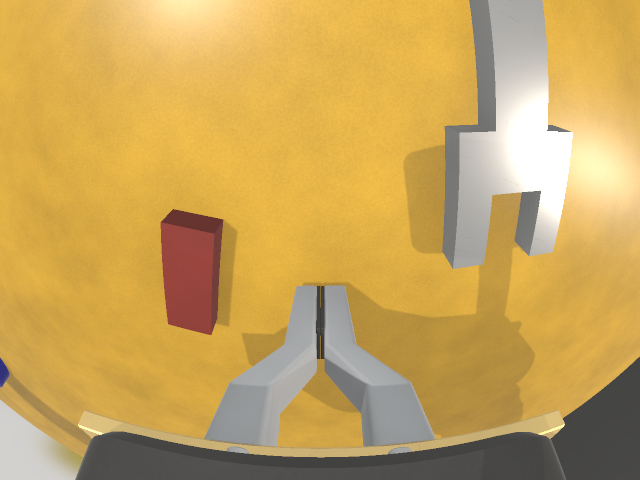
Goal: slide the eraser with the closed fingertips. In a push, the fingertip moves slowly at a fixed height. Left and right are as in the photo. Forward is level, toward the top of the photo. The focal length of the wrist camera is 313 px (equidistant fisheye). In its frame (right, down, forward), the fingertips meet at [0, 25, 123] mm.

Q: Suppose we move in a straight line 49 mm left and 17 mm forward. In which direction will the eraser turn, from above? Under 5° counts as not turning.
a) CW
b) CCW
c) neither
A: b

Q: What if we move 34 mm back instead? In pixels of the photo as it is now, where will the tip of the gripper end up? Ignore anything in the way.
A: [320, 356]
